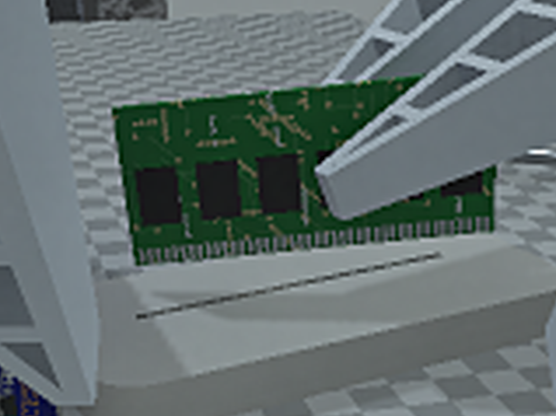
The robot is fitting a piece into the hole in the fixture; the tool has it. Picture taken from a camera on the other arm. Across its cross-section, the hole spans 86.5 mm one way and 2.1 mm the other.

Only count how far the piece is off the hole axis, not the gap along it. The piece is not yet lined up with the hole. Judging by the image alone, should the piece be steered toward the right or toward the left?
Toward the left
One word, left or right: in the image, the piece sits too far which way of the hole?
right
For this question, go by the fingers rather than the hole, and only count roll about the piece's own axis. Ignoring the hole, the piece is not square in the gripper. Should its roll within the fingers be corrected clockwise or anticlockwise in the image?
Anticlockwise
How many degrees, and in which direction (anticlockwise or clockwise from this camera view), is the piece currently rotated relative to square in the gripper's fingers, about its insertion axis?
27°, clockwise
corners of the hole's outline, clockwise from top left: [140, 314], [433, 254], [438, 257], [144, 317]
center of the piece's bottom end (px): [313, 248]
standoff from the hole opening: 10.4 mm
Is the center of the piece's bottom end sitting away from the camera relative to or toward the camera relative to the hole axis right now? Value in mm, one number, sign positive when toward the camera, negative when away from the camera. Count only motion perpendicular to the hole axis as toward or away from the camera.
2.5
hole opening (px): [298, 284]
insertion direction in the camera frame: [0.00, 0.86, 0.52]
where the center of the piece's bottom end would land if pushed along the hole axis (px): [311, 288]
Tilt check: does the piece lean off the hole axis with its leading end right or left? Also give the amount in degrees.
6° right
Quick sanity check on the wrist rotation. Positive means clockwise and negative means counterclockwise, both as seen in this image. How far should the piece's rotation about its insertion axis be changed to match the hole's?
-27°
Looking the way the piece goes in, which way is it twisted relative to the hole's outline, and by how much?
Clockwise, 27°
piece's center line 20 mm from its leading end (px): [308, 165]
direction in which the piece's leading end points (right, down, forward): [0.10, 0.86, 0.50]
